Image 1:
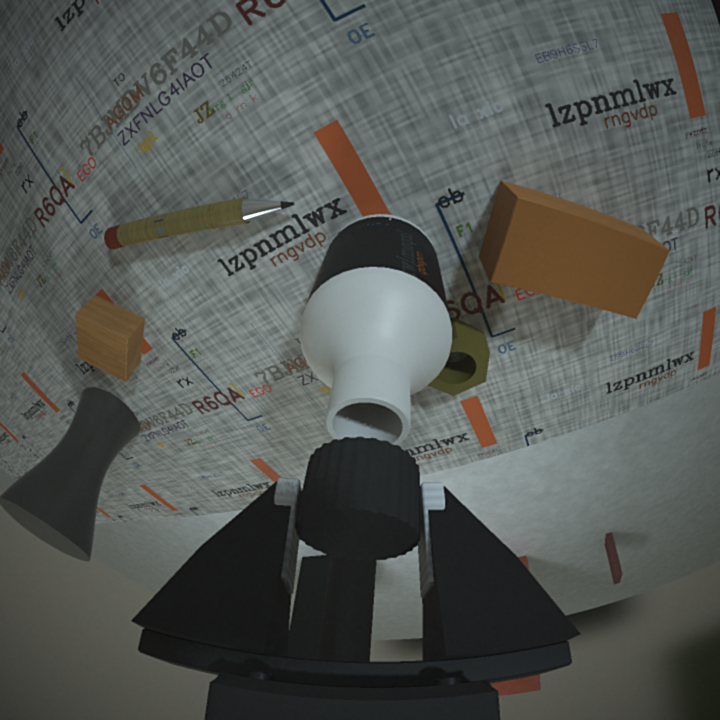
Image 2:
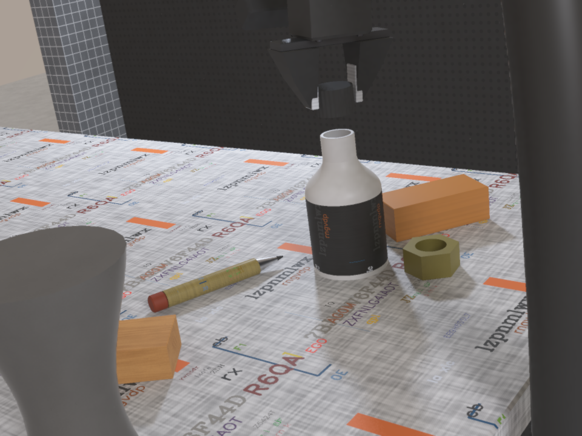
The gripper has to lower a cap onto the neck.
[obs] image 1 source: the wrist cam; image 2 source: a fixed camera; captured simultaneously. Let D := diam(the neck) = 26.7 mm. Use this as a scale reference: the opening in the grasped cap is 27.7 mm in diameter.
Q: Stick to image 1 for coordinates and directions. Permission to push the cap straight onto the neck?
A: Yes. It's lined up and straight, so guide it straight on.
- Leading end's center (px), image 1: x=363, y=471
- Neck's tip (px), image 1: x=367, y=427
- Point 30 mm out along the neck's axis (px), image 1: x=359, y=512
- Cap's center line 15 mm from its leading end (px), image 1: x=358, y=518
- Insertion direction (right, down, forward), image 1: [0.08, -0.63, 0.77]
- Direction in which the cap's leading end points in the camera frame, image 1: [0.09, -0.63, 0.77]
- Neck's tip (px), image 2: x=337, y=133
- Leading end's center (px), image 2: x=334, y=112
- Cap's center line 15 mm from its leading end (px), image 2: x=332, y=93
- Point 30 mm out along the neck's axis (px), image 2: x=333, y=95
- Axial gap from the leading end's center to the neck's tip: 16.9 mm
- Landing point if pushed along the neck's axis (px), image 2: x=337, y=133
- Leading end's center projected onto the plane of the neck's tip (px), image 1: x=367, y=427
